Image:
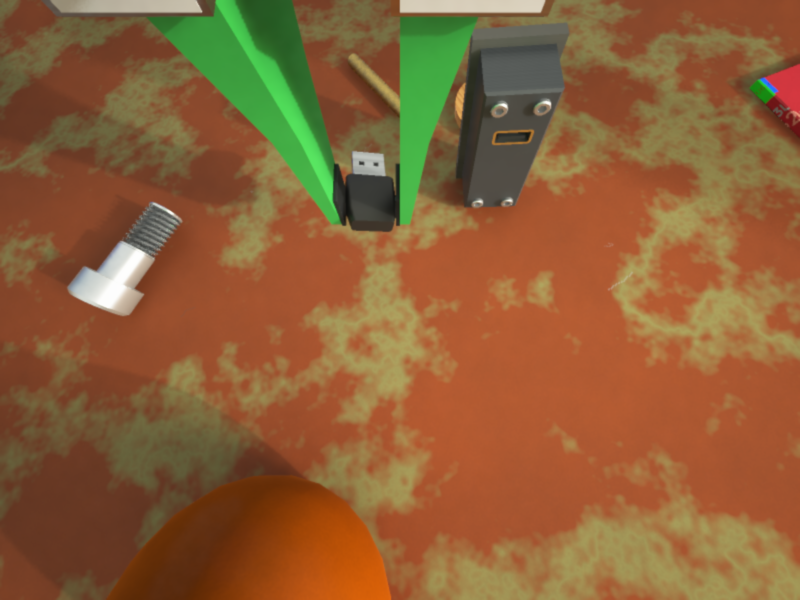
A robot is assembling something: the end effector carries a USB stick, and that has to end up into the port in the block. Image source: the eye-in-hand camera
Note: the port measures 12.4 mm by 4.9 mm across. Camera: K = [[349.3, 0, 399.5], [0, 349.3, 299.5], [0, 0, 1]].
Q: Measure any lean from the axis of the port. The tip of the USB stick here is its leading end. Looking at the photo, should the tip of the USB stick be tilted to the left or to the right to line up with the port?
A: To the right.
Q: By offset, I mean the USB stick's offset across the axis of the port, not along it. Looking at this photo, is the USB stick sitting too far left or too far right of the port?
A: It's sitting too far left.
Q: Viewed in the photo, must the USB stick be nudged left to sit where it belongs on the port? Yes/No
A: No
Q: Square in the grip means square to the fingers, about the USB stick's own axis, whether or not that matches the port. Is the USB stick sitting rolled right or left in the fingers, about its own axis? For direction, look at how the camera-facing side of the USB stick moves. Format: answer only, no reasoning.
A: right
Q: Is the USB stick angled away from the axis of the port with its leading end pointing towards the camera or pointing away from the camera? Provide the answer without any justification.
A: away
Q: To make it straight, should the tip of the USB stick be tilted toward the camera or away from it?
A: The tip should be tilted 3.4° toward the camera.
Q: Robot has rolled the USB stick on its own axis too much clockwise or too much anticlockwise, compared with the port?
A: clockwise
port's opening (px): [512, 137]
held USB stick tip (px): [367, 156]
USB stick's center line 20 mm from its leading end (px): [370, 198]
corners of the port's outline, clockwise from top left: [496, 133], [531, 131], [528, 141], [493, 143]
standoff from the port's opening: 2.5 mm
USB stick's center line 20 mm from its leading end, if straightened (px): [365, 201]
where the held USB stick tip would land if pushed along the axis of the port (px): [367, 151]
